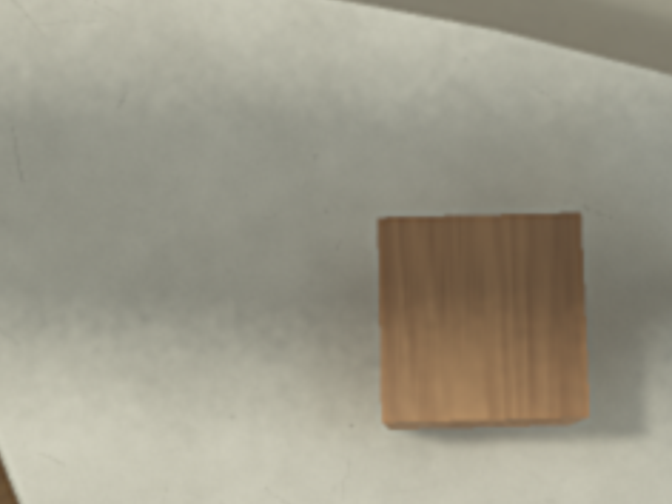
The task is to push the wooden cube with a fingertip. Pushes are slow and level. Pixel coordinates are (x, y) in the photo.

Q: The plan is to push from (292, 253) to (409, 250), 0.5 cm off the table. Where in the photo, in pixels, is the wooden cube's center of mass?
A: (479, 327)

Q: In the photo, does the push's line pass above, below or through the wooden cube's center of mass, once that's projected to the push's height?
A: Above it

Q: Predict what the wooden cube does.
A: It slides, and turns clockwise by about 10° (seen from above).
